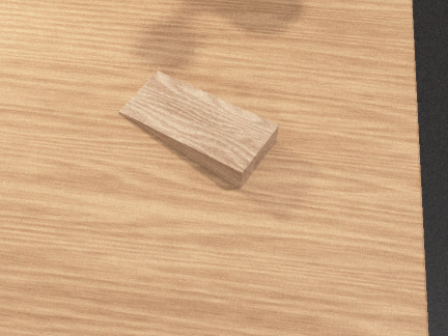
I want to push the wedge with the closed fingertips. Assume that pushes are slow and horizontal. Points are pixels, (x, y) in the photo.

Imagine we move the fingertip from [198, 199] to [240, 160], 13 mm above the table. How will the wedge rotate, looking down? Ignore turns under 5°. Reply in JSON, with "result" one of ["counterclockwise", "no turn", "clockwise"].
{"result": "counterclockwise"}
